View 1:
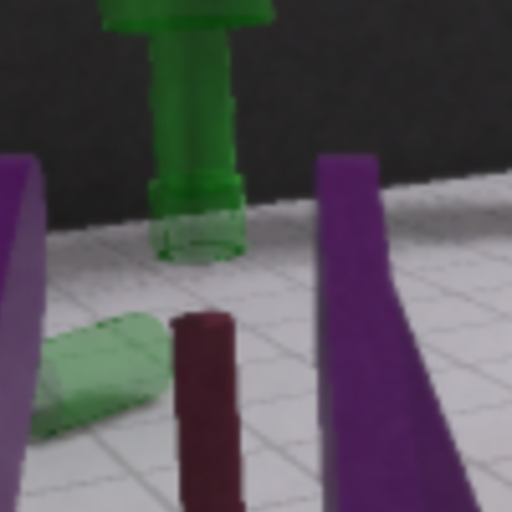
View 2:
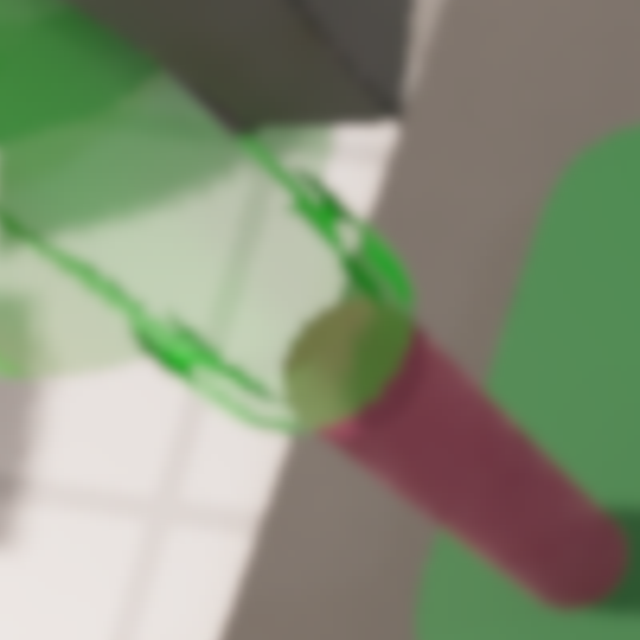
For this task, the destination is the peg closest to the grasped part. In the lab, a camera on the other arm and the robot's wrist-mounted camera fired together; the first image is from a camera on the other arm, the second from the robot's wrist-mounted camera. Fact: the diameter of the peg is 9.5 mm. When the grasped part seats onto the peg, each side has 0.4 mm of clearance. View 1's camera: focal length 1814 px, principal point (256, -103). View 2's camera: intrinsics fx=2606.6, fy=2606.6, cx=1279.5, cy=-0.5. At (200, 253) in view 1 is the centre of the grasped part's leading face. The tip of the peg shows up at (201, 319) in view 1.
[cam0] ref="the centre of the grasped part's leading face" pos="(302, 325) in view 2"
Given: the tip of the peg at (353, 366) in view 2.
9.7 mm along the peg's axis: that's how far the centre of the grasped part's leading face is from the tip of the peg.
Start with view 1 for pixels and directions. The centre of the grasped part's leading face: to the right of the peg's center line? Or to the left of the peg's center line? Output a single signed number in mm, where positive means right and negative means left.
0
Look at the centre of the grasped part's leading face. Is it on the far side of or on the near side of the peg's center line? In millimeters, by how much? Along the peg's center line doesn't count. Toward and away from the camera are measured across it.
0 mm
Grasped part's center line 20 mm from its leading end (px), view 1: (192, 118)
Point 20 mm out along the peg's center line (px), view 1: (194, 183)
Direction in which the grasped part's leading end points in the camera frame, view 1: [0.05, 1.00, 0.03]
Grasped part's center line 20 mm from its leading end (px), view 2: (187, 225)
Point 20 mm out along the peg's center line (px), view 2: (251, 278)
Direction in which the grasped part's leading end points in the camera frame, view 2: [-0.02, 0.39, 0.92]
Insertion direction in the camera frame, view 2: [-0.02, 0.39, 0.92]
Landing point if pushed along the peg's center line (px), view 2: (349, 365)
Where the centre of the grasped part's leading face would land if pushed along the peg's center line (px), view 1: (203, 318)
